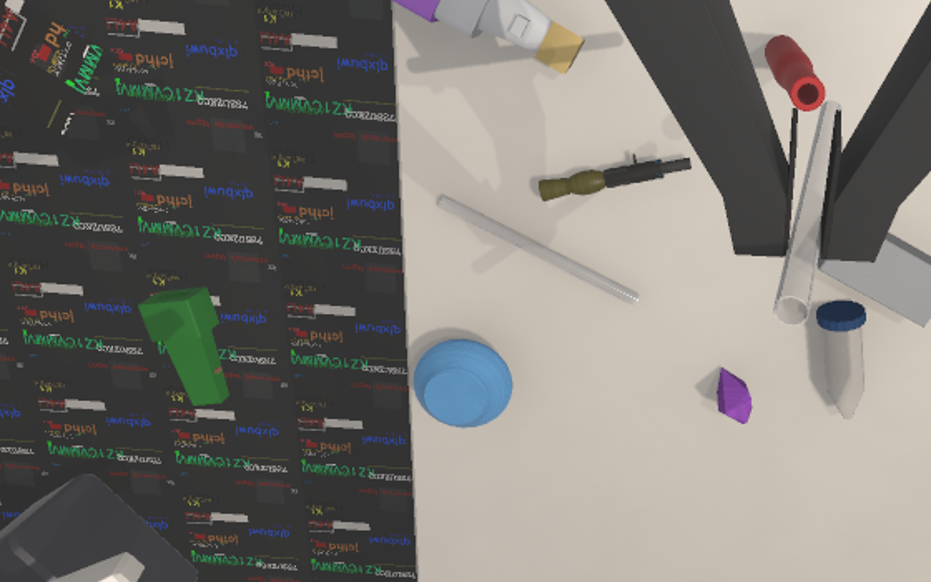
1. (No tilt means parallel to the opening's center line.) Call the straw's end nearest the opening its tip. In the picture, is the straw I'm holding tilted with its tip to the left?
No
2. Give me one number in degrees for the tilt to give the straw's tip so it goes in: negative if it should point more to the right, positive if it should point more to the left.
+11°
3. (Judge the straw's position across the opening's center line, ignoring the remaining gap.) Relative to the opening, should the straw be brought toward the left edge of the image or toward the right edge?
It should be brought toward the left edge.
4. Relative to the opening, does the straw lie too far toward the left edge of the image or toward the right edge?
It lies too far toward the right edge.
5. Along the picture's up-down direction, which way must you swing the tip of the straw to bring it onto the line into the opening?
Downward
